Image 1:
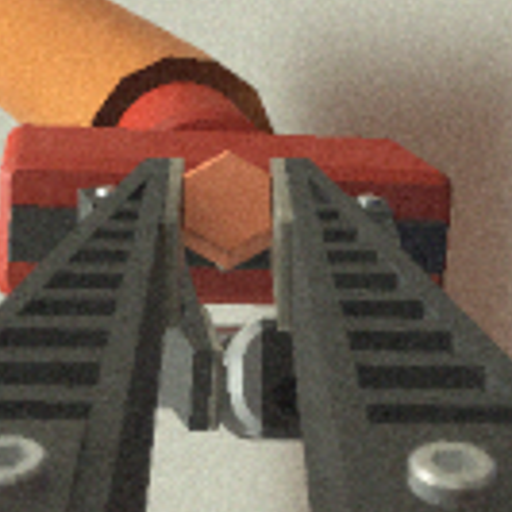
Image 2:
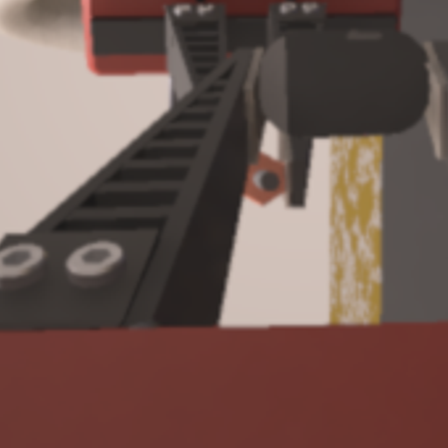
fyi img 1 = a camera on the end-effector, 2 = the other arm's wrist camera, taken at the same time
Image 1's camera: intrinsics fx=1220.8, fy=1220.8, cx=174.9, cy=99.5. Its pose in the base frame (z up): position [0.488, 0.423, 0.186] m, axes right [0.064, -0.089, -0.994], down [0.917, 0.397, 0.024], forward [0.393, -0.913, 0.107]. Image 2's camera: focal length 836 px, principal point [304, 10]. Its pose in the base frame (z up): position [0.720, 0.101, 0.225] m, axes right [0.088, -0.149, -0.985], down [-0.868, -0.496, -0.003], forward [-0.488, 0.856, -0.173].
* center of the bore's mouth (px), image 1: [292, 395]
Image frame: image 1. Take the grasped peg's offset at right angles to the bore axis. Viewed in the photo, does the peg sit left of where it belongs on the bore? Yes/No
Yes
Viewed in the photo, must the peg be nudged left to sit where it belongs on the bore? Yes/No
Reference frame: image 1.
No
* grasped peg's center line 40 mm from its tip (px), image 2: [260, 178]
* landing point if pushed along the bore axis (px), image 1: [225, 260]
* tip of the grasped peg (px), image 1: [227, 258]
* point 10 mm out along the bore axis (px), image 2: [318, 82]
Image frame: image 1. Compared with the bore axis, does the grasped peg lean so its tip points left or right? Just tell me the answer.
right
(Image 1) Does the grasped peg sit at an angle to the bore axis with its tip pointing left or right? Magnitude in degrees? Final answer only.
right, 9°
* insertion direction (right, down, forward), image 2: [-0.05, -0.16, -0.99]
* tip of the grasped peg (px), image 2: [269, 181]
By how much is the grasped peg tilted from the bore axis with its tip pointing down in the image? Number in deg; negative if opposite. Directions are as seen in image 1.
1
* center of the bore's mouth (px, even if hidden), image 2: [316, 78]
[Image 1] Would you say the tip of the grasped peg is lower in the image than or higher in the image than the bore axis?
higher
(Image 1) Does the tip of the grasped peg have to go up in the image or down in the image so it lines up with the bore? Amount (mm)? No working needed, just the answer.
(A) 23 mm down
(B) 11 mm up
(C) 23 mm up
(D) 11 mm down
A
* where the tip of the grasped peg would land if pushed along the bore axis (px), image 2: [269, 181]
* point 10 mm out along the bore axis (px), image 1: [304, 393]
